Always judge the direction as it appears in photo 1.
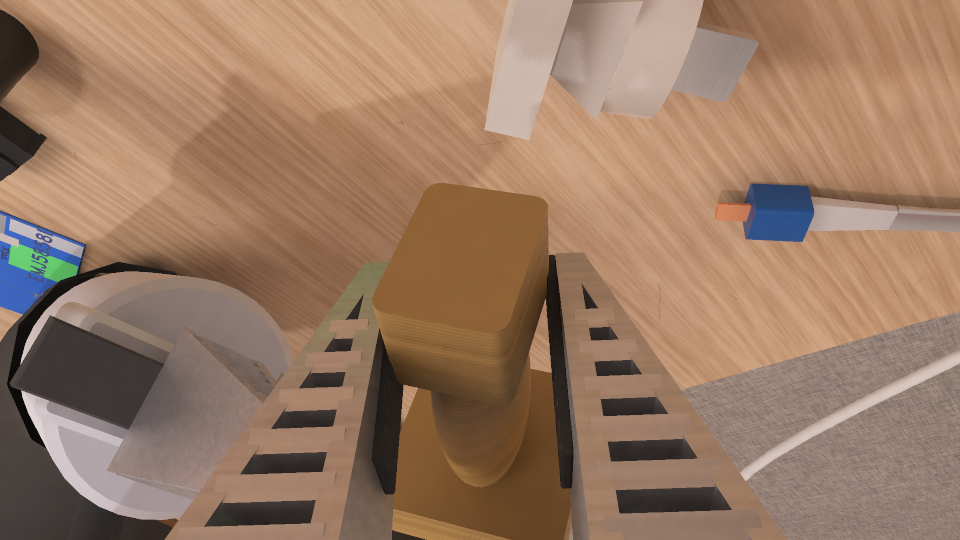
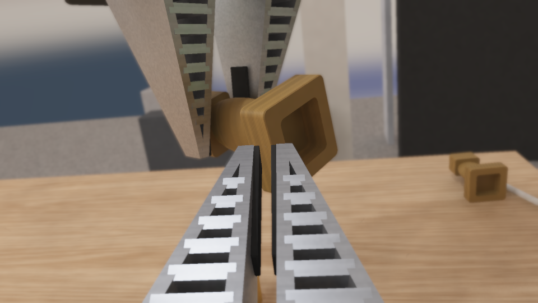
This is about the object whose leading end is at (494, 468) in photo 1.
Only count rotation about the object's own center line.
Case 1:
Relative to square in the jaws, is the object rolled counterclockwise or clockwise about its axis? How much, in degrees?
clockwise, 17°
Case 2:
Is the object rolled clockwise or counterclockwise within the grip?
clockwise
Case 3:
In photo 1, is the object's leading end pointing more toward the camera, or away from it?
away
